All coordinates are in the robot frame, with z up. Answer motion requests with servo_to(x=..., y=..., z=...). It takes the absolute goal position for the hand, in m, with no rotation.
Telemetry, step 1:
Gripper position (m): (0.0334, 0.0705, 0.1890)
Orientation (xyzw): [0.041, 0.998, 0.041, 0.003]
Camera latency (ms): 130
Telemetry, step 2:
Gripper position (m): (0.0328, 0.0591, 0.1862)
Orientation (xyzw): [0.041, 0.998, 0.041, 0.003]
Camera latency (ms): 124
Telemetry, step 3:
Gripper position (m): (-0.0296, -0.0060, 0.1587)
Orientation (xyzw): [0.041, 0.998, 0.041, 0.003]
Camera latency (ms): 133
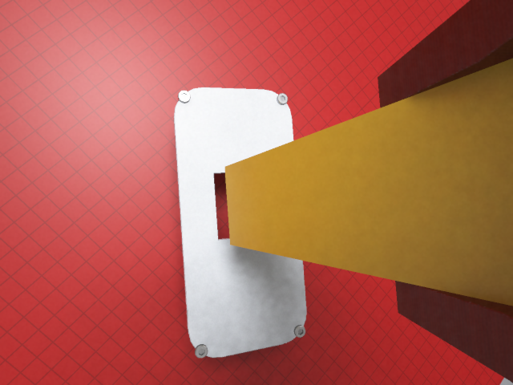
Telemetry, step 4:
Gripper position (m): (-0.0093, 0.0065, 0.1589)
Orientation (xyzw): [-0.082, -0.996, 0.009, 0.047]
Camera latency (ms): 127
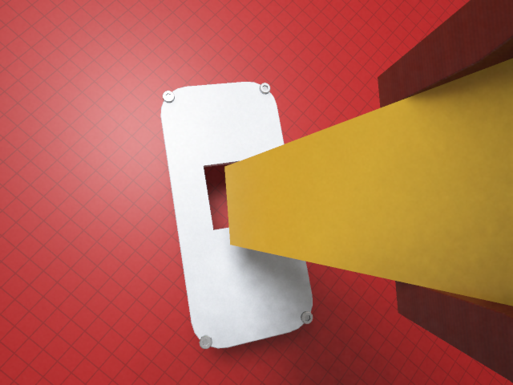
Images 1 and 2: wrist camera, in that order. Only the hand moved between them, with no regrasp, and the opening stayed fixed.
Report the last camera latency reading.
127 ms
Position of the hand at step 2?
(0.0328, 0.0591, 0.1862)
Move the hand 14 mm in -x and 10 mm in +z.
servo_to(x=-0.0233, y=0.0065, z=0.1689)
